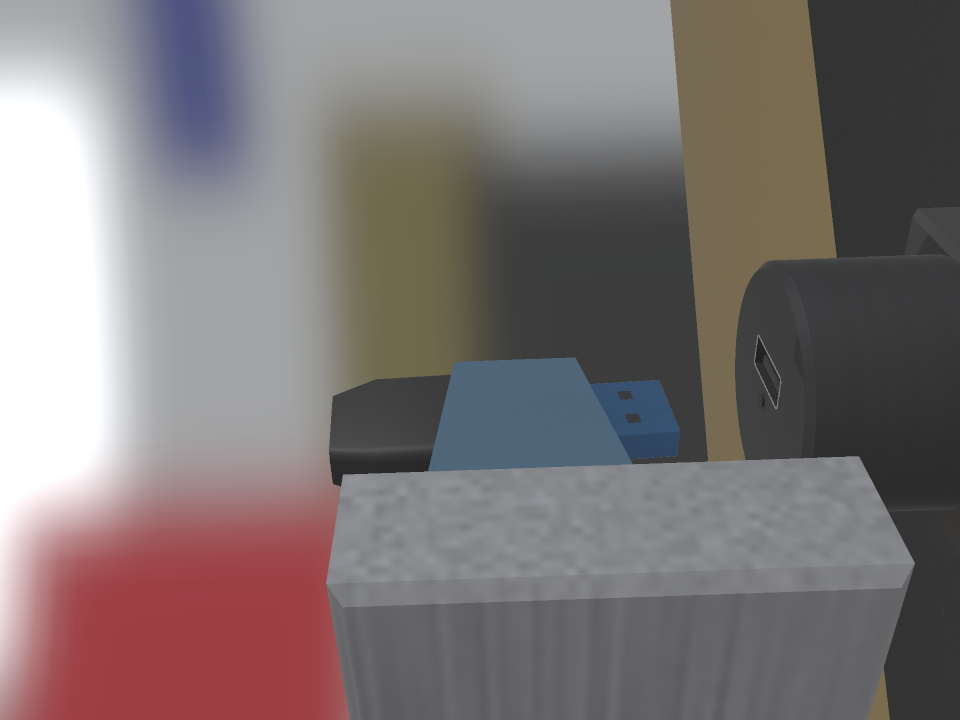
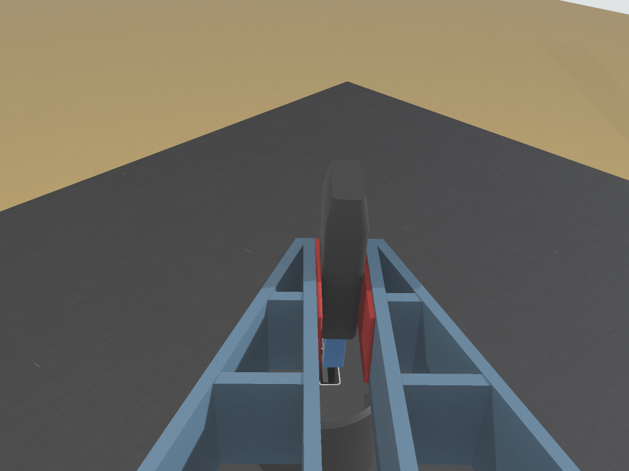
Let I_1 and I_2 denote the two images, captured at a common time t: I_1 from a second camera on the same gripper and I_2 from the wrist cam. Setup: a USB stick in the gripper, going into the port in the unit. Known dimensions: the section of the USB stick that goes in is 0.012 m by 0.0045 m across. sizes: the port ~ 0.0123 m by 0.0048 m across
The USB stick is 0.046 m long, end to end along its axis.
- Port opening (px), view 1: [767, 371]
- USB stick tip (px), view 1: [668, 416]
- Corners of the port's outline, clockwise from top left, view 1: [758, 335], [780, 380], [776, 408], [754, 362]
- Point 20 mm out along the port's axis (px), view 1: [631, 376]
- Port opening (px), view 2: [328, 366]
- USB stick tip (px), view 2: [332, 347]
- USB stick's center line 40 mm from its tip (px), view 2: [345, 206]
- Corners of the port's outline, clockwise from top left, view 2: [317, 349], [335, 348], [339, 383], [320, 384]
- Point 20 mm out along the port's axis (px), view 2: [331, 306]
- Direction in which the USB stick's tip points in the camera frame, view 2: [-0.04, 0.79, 0.61]
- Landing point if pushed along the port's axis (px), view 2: [329, 396]
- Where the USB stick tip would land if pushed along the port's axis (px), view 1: [786, 412]

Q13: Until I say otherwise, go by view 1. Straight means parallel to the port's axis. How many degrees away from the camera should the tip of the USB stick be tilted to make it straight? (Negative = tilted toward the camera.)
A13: -3.8°

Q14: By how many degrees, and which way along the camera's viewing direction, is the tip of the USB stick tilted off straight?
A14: 3.8° away from the camera

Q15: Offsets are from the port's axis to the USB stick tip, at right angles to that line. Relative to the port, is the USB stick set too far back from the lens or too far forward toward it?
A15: Too far forward toward the lens, 8.0 mm.

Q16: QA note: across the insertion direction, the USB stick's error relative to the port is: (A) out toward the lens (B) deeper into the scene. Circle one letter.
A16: A

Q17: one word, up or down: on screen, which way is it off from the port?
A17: down

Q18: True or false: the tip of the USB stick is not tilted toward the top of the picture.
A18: False

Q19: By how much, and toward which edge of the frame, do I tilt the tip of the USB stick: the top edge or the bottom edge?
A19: 1.6° toward the bottom edge
